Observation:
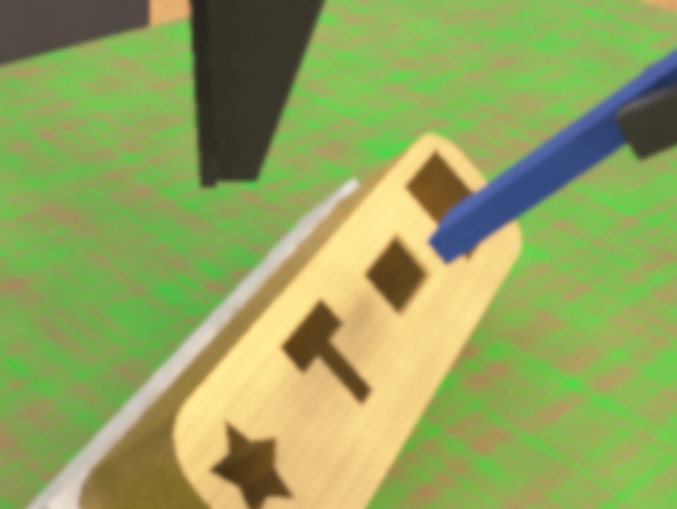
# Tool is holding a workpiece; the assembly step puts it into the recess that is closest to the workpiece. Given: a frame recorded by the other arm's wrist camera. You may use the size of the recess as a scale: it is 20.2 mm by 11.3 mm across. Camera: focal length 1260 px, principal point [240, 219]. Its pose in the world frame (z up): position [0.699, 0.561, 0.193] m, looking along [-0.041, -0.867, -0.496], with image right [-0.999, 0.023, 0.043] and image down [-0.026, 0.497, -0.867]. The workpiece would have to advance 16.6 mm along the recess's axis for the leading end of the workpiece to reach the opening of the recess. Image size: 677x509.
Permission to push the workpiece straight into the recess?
Yes. It's lined up and straight, so slide it straight in.
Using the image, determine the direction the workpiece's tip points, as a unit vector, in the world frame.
[0.57, -0.30, -0.77]
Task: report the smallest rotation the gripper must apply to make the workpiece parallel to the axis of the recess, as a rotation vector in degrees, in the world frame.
[0, 0, 0]
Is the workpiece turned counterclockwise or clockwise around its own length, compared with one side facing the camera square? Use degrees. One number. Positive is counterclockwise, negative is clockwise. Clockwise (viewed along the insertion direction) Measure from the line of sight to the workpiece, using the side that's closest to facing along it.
10
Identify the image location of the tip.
[446, 238]
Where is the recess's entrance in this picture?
[399, 273]
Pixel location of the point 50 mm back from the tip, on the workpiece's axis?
[626, 113]
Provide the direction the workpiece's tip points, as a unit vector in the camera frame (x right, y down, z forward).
[-0.61, 0.50, 0.61]
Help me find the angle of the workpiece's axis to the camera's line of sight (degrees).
59 degrees
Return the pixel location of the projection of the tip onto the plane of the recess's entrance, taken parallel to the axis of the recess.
[395, 274]
